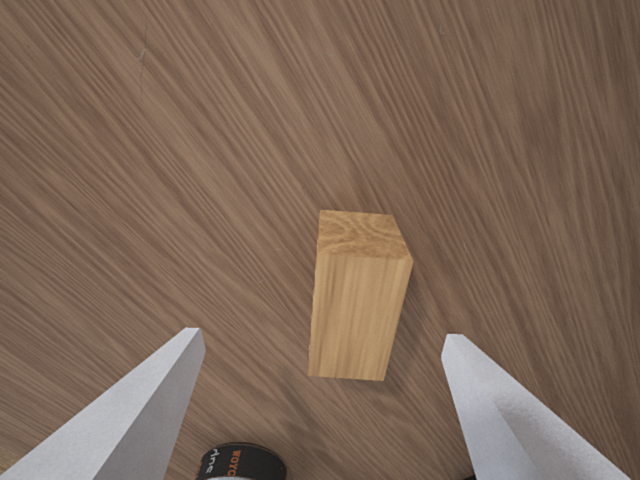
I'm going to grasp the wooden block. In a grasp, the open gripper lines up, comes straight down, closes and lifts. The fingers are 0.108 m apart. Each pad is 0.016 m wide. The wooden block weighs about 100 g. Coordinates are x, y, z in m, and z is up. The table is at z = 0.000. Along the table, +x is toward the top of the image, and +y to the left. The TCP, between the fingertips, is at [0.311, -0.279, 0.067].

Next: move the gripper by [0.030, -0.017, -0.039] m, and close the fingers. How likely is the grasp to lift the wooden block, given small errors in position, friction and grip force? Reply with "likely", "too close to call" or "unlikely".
likely

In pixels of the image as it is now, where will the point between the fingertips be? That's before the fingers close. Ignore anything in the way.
[358, 242]

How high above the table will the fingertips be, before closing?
0.028 m

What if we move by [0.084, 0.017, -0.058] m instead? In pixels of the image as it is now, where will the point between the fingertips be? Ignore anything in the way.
[290, 124]

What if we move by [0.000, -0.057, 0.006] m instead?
[455, 354]
